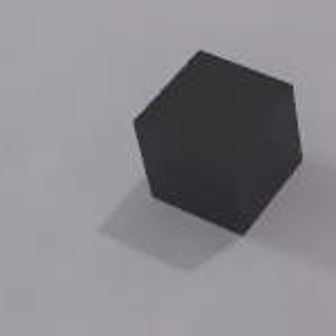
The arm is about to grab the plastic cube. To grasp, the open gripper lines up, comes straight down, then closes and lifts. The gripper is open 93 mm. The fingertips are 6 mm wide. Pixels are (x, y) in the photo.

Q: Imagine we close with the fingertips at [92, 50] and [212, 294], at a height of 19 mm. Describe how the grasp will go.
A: It slips out as the fingers close.
